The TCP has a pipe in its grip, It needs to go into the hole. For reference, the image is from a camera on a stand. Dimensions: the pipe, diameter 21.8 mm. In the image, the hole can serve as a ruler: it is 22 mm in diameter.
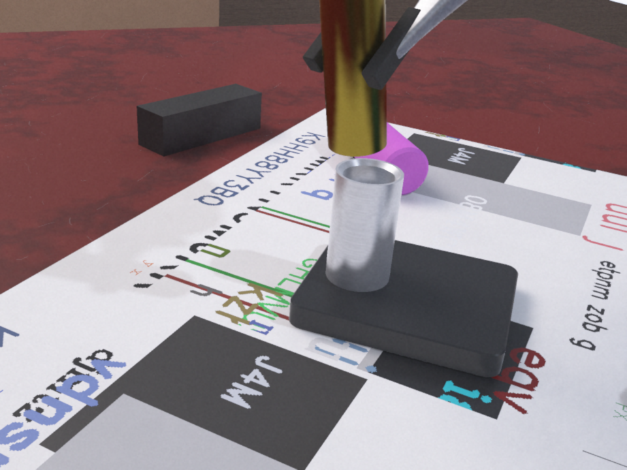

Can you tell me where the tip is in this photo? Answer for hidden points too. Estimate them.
x=357, y=143

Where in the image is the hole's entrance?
x=369, y=171

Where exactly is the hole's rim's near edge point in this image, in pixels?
x=368, y=181

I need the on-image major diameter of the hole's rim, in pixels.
53 px

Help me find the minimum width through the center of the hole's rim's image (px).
20 px

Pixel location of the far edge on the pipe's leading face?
x=358, y=130

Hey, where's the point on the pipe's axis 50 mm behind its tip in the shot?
x=352, y=6

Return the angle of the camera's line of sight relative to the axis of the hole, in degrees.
68°

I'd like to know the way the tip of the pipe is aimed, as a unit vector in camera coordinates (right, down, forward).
[0.07, 0.84, 0.54]

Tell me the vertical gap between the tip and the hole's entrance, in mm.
21 mm

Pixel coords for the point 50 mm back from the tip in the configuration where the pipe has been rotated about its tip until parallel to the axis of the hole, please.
x=372, y=3

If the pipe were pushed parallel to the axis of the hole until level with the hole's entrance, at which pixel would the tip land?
x=351, y=195

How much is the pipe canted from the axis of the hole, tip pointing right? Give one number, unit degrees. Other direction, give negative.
7

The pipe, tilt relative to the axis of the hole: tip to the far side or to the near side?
far side

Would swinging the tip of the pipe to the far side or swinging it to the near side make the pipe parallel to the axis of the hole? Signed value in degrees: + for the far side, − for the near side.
-6

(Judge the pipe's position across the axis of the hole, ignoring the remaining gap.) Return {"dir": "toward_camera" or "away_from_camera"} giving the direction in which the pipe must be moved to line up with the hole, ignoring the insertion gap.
{"dir": "away_from_camera"}
